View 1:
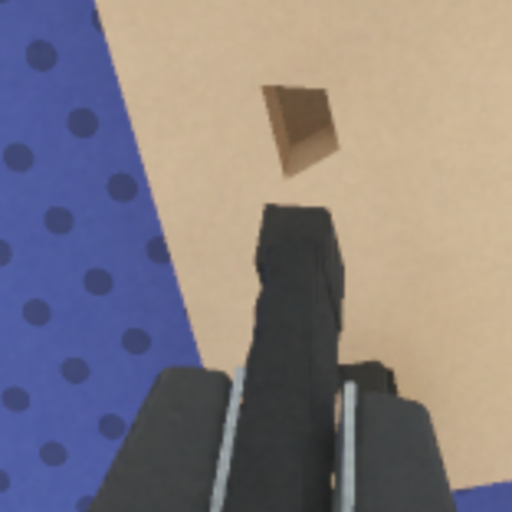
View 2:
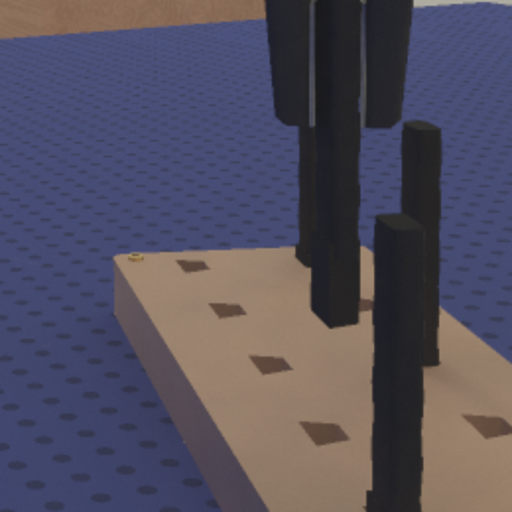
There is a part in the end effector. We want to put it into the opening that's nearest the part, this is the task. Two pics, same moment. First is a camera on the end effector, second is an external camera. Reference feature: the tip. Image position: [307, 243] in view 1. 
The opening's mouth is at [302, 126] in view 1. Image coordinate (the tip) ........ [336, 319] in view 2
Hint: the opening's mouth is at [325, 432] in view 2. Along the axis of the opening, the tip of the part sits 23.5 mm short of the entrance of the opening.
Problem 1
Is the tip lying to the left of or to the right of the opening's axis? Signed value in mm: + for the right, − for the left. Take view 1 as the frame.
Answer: 2
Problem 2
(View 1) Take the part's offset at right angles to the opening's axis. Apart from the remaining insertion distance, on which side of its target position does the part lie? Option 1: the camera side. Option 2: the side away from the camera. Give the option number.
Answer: 2
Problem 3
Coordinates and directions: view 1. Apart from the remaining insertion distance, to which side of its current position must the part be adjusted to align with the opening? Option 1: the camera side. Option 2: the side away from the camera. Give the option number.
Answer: 1
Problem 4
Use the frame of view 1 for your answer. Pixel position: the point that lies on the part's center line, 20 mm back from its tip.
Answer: [298, 328]
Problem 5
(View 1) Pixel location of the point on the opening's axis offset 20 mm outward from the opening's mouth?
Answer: [294, 185]
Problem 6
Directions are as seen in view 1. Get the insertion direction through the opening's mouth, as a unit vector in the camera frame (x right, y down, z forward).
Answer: [0.09, -0.42, 0.90]
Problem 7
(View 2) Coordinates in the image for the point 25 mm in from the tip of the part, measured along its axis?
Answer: [337, 183]
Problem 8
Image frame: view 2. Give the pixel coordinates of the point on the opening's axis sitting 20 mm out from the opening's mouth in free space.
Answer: [326, 328]
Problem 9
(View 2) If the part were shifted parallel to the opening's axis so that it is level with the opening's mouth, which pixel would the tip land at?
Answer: [335, 443]
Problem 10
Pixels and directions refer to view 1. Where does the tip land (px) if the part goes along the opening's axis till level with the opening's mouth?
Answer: [315, 166]
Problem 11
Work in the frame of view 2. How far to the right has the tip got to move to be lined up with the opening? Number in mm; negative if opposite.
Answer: -2
